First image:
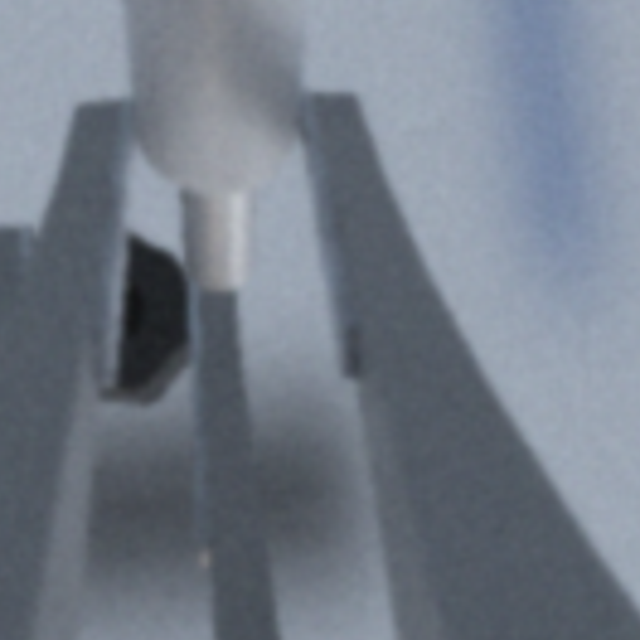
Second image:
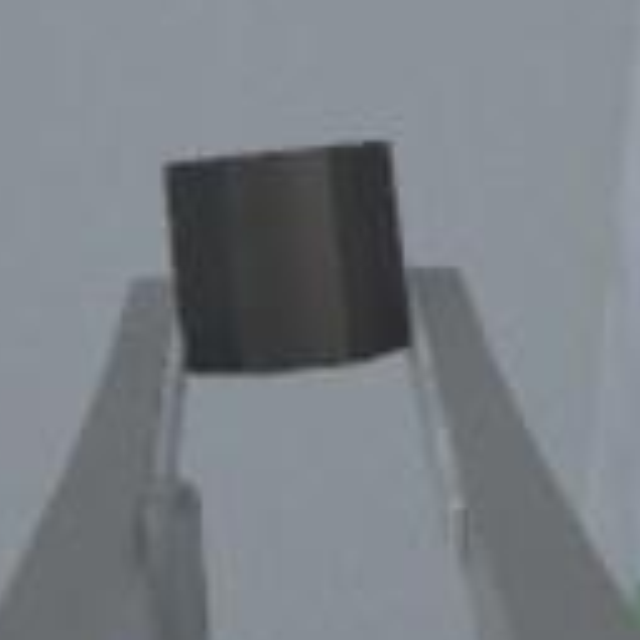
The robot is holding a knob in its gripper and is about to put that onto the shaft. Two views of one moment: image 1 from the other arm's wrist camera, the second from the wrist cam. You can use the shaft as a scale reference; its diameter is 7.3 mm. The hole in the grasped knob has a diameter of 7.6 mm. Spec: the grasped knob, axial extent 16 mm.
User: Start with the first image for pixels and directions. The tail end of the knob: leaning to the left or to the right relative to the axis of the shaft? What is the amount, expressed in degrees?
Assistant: right, 4°
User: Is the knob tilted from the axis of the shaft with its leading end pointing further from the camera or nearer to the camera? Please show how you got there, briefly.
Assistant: Leading end at (110, 308)
10 mm back along its center line: (120, 321)
If it were straight, that would be at (116, 345)
The difference has a component of 21.4 px further from the camera
At about 8.38 px/mm, that's 21.4 / 8.38 = 2.6 mm
Its tail end leans asin(2.6 / 10) = 15° that way, so its leading end points nearer to the camera
Final answer: nearer
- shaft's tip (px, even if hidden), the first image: (219, 262)
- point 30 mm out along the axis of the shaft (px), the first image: (221, 373)
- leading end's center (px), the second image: (297, 357)
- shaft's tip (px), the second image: (153, 486)
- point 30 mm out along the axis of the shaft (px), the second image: (126, 117)
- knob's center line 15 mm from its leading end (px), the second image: (277, 165)
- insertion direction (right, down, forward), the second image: [0.05, 0.99, 0.16]
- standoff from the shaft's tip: 10.1 mm
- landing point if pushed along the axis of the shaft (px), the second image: (304, 478)
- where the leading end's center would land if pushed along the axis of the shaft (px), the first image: (103, 267)
